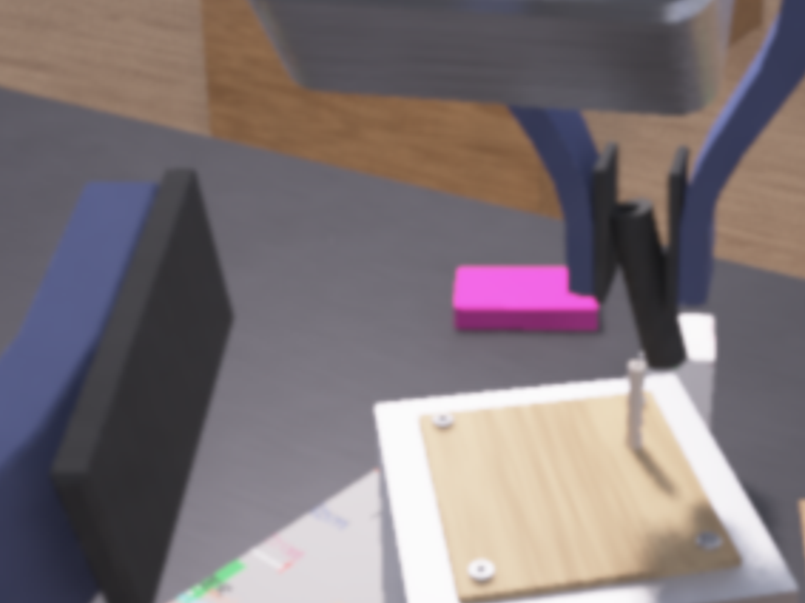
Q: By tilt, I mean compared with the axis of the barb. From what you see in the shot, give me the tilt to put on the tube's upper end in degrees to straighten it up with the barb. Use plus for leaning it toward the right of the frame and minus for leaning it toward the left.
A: 16°
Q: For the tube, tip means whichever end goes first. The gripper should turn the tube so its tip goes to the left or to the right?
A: So the tip goes to the left.
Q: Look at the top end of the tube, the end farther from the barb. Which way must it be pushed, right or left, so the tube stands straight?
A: Right
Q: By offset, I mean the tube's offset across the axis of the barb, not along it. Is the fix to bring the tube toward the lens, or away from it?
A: Away from the lens, 3.4 mm.
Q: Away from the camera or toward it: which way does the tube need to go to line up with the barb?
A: away
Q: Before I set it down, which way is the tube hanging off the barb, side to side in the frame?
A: Right
